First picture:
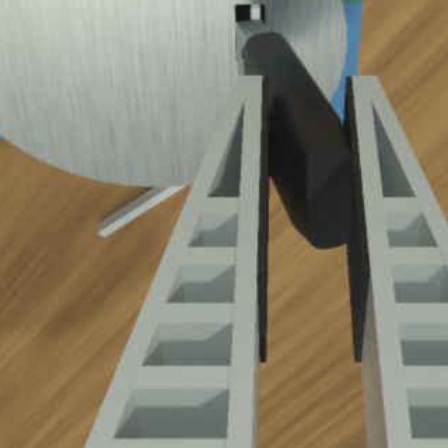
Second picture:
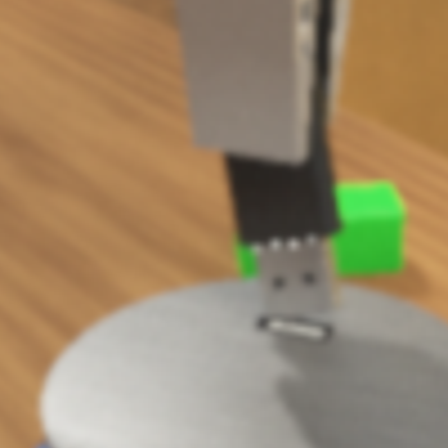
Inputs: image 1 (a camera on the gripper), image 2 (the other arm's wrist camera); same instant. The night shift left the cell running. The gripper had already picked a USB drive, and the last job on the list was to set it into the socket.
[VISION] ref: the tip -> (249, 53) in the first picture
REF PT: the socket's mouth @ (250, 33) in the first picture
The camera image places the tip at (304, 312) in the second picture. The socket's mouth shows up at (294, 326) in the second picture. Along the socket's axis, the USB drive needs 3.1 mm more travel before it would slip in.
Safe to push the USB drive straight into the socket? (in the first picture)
No. Swing the USB drive's tail end 13 deg to the left and 17 deg away from the viewer, pivoting on its tip. Move the USB drive 2 mm toward the viewer. Then slide it straight in.
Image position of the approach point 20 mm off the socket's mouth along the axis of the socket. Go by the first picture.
(246, 117)
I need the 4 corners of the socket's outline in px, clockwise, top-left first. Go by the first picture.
(234, 3), (265, 4), (264, 62), (235, 62)
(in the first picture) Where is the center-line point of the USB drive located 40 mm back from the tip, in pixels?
(318, 177)
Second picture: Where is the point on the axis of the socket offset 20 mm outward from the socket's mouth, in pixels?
(295, 216)
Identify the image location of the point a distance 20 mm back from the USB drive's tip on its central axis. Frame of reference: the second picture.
(283, 190)
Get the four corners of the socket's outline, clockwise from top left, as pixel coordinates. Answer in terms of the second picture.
(264, 313), (336, 326), (326, 341), (253, 327)
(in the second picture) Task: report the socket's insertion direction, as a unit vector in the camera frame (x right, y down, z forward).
[-0.03, 0.83, 0.56]
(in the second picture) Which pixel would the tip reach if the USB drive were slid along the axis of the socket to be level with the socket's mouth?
(304, 328)
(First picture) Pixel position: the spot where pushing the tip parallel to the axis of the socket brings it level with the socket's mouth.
(250, 41)
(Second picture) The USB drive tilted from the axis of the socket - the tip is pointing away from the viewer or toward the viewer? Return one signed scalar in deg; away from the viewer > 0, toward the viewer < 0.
-19
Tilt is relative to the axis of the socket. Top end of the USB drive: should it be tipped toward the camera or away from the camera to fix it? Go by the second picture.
toward
